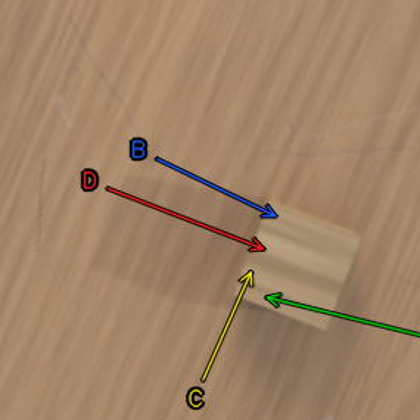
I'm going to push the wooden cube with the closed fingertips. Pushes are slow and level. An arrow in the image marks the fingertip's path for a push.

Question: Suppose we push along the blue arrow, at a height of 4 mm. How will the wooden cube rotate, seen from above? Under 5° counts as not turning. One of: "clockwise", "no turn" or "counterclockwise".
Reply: clockwise
